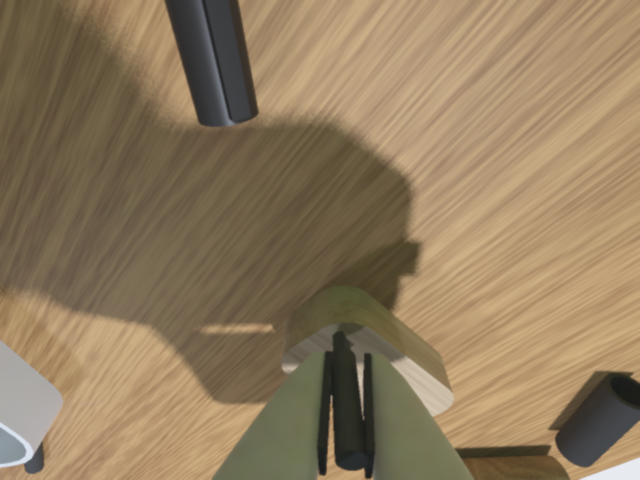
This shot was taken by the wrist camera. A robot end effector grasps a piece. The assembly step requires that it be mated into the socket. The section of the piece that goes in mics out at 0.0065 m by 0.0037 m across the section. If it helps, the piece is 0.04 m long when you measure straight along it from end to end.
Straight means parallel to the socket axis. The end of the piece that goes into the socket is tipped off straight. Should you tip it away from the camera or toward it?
toward
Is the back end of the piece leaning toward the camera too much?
Yes
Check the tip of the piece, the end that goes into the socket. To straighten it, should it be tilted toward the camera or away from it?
Toward the camera
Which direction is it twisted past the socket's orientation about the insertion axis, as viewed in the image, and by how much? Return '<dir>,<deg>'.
clockwise,19
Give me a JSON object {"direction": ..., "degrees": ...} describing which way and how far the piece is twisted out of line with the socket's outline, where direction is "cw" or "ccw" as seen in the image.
{"direction": "cw", "degrees": 19}
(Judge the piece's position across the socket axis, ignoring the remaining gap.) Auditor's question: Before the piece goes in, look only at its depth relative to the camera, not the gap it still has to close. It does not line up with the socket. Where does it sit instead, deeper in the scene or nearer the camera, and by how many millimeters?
Nearer the camera, 4.5 mm
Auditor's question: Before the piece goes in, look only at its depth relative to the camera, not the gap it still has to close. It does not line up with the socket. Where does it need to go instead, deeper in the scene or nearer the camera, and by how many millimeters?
Deeper in the scene, 4.5 mm
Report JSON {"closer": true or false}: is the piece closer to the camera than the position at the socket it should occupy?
{"closer": true}
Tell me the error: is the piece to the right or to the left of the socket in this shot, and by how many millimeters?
To the left, 0.8 millimeters
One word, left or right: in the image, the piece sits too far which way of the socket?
left
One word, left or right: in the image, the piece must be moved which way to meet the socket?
right
